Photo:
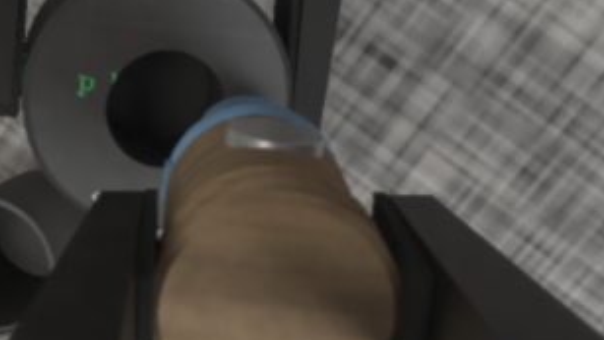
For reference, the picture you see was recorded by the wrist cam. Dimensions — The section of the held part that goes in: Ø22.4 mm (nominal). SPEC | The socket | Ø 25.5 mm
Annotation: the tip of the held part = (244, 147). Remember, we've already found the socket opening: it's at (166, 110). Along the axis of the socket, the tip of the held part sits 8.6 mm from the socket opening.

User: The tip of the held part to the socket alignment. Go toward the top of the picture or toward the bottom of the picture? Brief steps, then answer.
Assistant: Tip at (244, 147), socket at (166, 110)
Gap along the axis ≈ 8.6 mm
Pushed straight in, it lands at (236, 136)
Its miss has a component of 29.0 px toward the bottom of the picture
Scale that way ≈ 4.59 px/mm
Offset = 29.0 / 4.59 = 6.3 mm
So: Up
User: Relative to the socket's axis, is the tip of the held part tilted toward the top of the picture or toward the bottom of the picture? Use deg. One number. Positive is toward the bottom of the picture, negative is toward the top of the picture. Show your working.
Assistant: Tip at (244, 147)
50 mm back along its center line: (260, 229)
If it were straight, that would be at (307, 232)
The difference has a component of 3.3 px toward the top of the picture
At about 5.76 px/mm, that's 3.3 / 5.76 = 0.6 mm
Its rear end leans asin(0.6 / 50) = 1° that way, so its tip points toward the bottom of the picture
So: +1
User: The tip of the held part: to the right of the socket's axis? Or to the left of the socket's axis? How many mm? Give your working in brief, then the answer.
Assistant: Tip at (244, 147), socket at (166, 110)
Gap along the axis ≈ 8.6 mm
Pushed straight in, it lands at (236, 136)
Its miss has a component of 70.8 px to the right
Scale that way ≈ 4.66 px/mm
Offset = 70.8 / 4.66 = 15.2 mm
So: Right, 15.2 mm
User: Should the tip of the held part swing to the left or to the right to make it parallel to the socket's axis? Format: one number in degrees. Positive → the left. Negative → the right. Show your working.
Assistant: Tip at (244, 147)
50 mm back along its center line: (260, 229)
If it were straight, that would be at (307, 232)
The difference has a component of 47.0 px to the left
At about 6.02 px/mm, that's 47.0 / 6.02 = 7.8 mm
Its rear end leans asin(7.8 / 50) = 9° that way, so its tip points to the right
So: +9
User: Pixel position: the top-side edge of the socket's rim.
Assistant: (166, 49)
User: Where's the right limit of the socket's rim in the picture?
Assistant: (225, 108)
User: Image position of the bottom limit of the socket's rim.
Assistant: (166, 168)
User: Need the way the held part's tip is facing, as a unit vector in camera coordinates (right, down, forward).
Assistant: [0.02, -0.35, 0.94]
